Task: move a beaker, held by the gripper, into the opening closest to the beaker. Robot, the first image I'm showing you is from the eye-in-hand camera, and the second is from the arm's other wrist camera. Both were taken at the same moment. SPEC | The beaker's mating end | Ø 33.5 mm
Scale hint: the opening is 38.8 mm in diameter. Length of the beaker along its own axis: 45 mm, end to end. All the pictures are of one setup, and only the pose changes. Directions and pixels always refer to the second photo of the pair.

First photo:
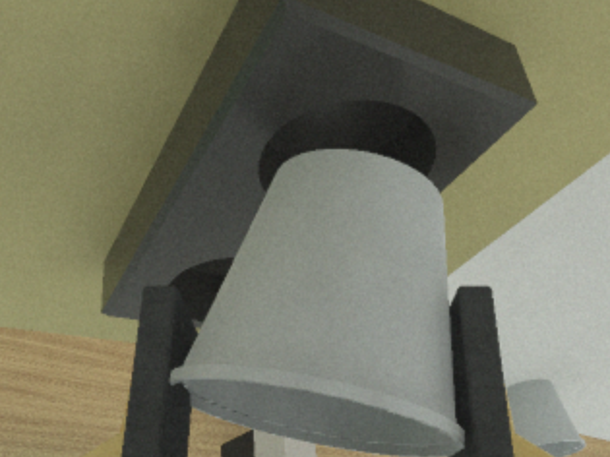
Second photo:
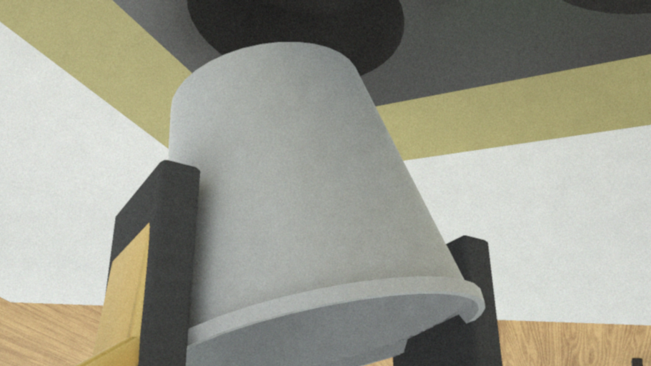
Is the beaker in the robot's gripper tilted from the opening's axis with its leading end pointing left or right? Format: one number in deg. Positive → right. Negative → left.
-20

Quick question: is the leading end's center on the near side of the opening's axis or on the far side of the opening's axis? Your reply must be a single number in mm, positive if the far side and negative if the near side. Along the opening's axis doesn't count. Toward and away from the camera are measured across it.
6

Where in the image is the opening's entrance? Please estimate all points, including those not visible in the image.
(294, 20)

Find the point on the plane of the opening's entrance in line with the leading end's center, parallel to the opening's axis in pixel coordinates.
(278, 38)

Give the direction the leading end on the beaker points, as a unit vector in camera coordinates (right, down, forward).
[-0.20, -0.90, 0.39]

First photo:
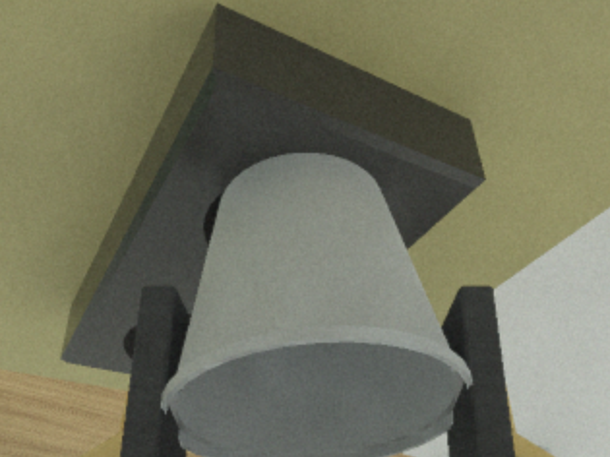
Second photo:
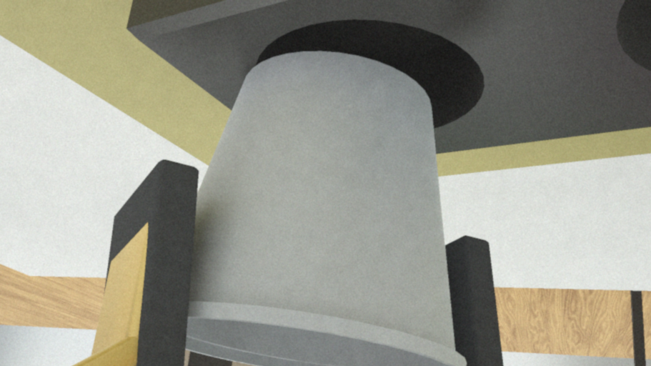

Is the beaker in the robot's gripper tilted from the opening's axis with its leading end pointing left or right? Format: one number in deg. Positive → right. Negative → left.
2

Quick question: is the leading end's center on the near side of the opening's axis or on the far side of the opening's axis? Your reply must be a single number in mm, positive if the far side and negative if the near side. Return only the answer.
6

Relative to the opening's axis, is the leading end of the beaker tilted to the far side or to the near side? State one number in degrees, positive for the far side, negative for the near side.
0

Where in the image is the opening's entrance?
(367, 85)

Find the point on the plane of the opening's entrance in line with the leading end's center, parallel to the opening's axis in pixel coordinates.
(336, 98)

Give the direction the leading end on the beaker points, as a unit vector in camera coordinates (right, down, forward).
[0.15, -0.93, 0.34]
